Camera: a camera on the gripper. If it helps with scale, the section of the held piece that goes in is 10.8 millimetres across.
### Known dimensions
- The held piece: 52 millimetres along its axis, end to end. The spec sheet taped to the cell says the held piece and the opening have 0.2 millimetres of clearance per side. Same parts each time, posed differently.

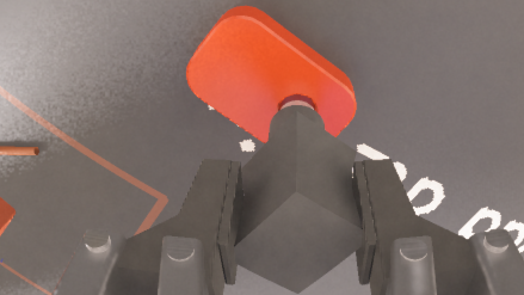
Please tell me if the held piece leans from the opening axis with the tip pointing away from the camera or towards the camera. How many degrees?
Away, 0.1 degrees
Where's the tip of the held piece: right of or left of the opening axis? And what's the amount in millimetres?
0.0 mm
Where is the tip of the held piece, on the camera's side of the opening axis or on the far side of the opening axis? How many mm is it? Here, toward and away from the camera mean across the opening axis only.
0.0 mm
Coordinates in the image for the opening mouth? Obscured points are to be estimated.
x=297, y=111

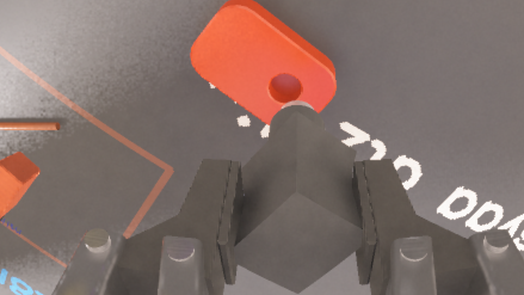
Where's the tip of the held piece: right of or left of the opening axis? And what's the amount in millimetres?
Right, 4.7 mm
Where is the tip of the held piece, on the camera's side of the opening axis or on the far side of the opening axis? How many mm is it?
Camera's side, 3.6 mm
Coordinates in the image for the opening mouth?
x=284, y=89

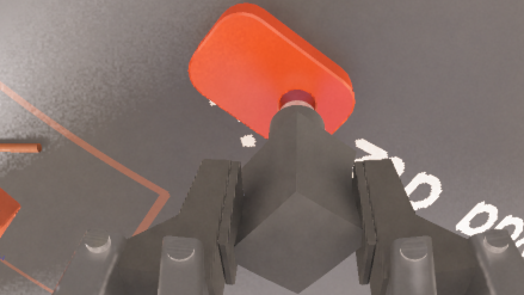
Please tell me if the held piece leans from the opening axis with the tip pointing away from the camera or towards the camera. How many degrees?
0.0 degrees
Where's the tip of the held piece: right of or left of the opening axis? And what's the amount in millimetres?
0.0 mm
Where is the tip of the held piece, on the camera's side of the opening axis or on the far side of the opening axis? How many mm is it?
0.0 mm
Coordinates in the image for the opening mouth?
x=297, y=106

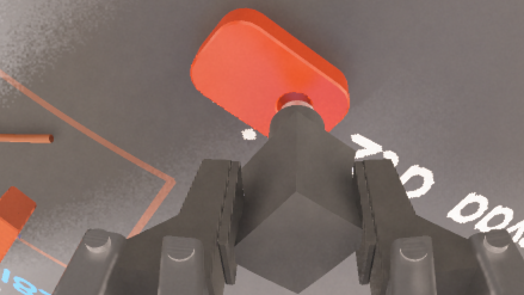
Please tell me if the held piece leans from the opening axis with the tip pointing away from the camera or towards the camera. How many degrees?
Away, 5.8 degrees
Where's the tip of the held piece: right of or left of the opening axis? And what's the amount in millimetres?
Right, 1.0 mm
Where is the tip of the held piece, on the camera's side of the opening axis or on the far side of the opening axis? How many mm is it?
Camera's side, 4.4 mm
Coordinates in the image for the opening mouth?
x=294, y=108

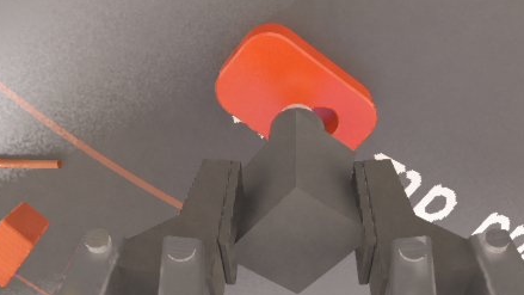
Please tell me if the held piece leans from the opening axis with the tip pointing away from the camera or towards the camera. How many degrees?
0.0 degrees
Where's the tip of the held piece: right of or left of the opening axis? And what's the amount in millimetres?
Left, 7.0 mm
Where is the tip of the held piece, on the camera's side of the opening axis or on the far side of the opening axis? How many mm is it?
Camera's side, 5.7 mm
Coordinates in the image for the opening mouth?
x=320, y=123

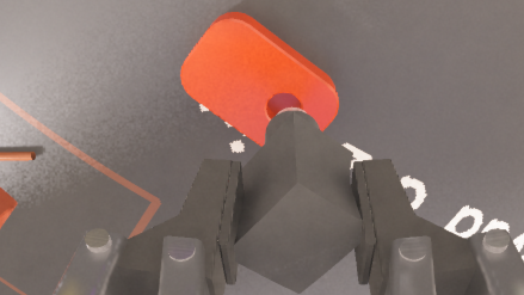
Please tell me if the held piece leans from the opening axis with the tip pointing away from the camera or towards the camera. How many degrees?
Towards, 0.4 degrees
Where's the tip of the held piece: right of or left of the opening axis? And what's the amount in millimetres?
Right, 2.3 mm
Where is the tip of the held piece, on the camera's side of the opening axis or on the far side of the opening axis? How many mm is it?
Camera's side, 0.8 mm
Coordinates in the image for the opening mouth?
x=284, y=109

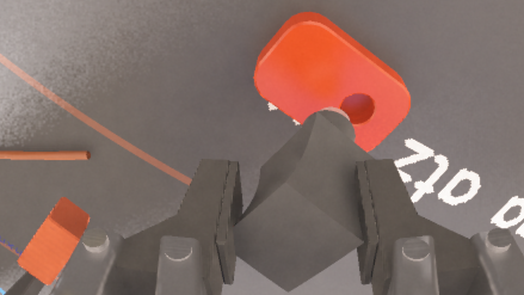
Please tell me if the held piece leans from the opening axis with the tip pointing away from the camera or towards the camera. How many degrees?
Away, 6.0 degrees
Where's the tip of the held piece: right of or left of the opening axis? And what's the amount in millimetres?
Left, 8.2 mm
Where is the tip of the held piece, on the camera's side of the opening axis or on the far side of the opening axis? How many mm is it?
Camera's side, 4.2 mm
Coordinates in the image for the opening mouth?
x=357, y=109

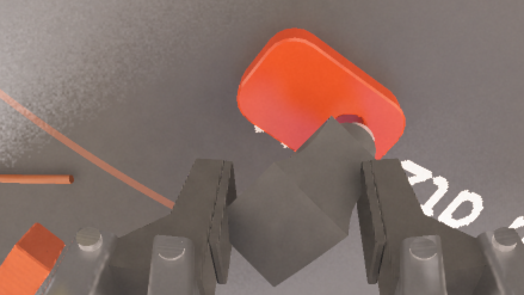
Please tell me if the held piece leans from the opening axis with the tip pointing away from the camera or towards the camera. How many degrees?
Away, 14.4 degrees
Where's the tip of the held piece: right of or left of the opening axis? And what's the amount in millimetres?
Right, 1.9 mm
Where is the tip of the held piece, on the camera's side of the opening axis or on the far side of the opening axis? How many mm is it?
Far side, 0.7 mm
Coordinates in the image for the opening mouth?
x=348, y=131
